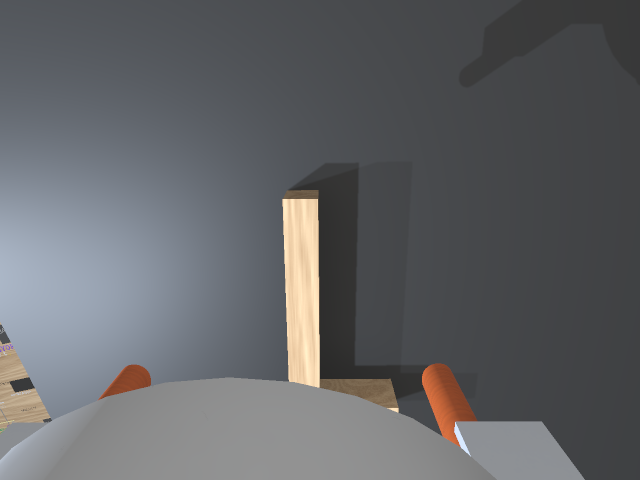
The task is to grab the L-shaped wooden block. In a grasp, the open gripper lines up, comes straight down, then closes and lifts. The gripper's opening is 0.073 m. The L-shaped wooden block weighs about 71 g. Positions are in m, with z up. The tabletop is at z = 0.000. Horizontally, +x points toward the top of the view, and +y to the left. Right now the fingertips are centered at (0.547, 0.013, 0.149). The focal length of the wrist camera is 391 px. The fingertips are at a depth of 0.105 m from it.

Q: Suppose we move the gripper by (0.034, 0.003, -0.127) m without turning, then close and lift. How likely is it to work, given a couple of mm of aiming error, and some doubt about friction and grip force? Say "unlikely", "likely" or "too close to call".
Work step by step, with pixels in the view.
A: Open fingertips: (233, 183) and (364, 182)
Their height above the table: 0.022 m
Way in: clear.
Between the pads: nothing. They close 0.003 m to the side of it.
Answer: unlikely

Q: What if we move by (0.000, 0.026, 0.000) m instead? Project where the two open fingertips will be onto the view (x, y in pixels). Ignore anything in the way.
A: (54, 378) and (325, 377)

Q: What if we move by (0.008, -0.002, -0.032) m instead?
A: (193, 300) and (407, 299)

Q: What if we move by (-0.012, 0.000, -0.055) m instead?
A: (209, 321) and (387, 320)

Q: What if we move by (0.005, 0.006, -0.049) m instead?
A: (187, 287) and (376, 286)

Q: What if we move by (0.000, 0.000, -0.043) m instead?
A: (198, 308) and (394, 307)

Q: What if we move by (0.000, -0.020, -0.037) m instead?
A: (250, 314) and (452, 313)
